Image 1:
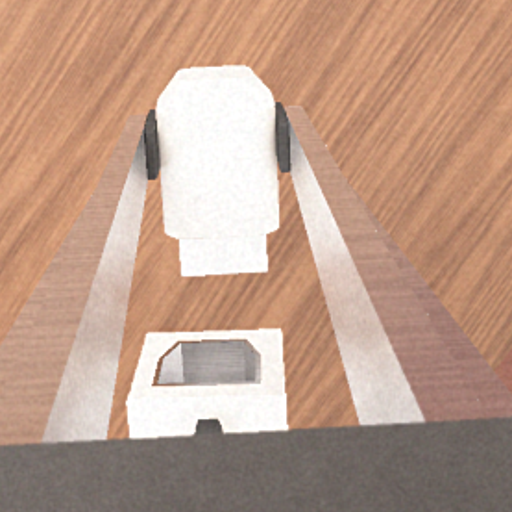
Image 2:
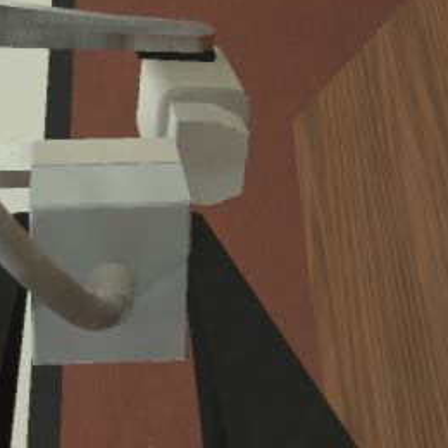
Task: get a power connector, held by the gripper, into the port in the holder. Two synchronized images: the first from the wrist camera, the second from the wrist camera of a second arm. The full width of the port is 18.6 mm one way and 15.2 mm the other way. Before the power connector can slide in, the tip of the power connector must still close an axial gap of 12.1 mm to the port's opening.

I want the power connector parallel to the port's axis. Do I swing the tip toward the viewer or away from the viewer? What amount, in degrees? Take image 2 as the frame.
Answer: toward, 1 degree
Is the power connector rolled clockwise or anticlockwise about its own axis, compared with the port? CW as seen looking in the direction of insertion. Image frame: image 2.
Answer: anticlockwise
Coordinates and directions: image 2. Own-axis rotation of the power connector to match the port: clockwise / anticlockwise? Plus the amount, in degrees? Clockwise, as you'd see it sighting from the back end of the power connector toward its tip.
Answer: clockwise, 4 degrees
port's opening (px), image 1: (209, 361)
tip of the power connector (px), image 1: (223, 259)
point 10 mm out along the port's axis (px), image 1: (205, 314)
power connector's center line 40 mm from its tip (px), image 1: (214, 82)
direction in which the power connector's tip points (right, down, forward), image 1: [0.05, 0.97, 0.23]
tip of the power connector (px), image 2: (209, 164)
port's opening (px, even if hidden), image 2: (103, 209)
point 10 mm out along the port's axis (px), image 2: (101, 183)
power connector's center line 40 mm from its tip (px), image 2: (178, 84)
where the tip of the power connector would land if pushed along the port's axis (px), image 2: (220, 194)
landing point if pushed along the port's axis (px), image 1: (227, 310)
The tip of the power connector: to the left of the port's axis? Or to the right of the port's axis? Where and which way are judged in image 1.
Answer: right
